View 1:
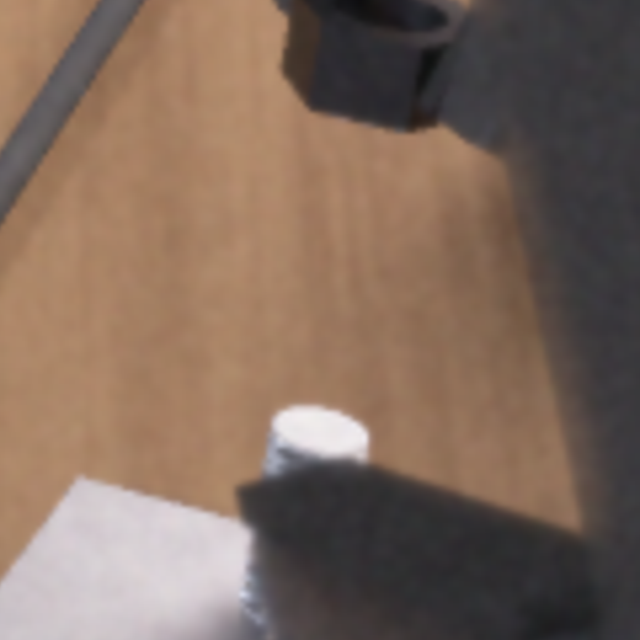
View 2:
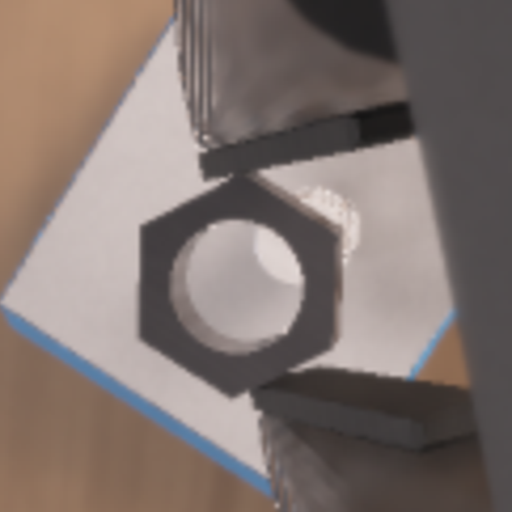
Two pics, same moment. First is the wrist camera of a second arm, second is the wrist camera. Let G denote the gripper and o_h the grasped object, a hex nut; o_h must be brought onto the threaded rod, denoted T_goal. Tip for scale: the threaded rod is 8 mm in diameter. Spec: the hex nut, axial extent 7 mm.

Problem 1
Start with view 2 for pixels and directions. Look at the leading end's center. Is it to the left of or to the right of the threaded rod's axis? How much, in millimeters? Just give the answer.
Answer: 0.8 mm left
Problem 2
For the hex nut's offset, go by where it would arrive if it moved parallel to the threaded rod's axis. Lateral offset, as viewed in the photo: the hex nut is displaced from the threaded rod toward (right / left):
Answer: Left
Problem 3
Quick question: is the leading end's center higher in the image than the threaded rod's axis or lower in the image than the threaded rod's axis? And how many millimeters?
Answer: 0.6 mm lower
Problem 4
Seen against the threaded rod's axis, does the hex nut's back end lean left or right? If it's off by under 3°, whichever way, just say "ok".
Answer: ok
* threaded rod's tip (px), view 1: [320, 429]
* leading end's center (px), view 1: [375, 97]
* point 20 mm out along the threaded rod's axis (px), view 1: [364, 195]
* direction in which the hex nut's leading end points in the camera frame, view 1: [-0.14, 0.91, 0.39]
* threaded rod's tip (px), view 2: [300, 241]
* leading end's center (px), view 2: [249, 277]
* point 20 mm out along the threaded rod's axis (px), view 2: [274, 260]
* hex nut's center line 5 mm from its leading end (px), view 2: [239, 284]
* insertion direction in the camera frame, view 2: [0.15, -0.11, 0.98]
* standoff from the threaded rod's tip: 28.1 mm
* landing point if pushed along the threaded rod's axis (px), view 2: [290, 248]
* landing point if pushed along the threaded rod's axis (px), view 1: [312, 433]
